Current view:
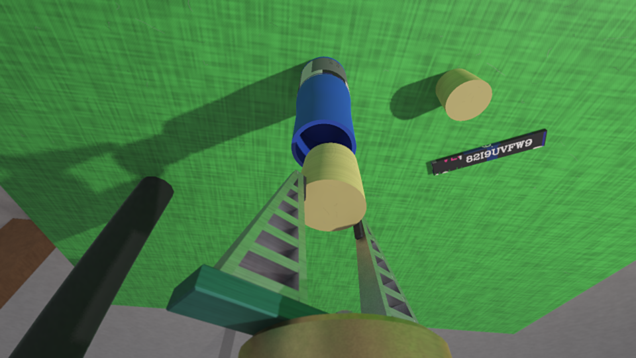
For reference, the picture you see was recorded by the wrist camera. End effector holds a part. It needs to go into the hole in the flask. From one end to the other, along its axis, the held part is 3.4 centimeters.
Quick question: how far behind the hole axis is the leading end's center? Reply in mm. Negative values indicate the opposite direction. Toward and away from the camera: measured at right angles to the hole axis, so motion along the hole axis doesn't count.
3.9

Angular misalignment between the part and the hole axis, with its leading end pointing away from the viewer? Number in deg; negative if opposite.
1.0

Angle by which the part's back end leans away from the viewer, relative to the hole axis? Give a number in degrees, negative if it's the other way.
-1.0

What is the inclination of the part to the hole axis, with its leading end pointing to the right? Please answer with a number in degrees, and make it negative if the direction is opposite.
2.3

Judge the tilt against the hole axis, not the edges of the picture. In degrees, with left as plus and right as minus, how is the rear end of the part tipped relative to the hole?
+2.3°

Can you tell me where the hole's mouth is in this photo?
(323, 148)

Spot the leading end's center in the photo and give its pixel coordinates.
(330, 165)

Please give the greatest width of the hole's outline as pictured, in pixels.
56 px

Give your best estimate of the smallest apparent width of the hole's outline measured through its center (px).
47 px

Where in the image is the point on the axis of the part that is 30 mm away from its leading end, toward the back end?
(329, 201)

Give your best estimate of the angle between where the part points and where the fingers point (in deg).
4.2°

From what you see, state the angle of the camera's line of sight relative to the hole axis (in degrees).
34.1°

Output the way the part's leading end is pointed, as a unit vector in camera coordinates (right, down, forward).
[0.07, -0.64, 0.76]

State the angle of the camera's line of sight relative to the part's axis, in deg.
36.7°

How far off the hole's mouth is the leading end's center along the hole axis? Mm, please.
11.5 mm

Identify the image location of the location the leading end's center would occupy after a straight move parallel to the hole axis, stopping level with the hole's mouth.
(330, 154)

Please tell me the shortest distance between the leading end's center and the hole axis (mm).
5.5 mm
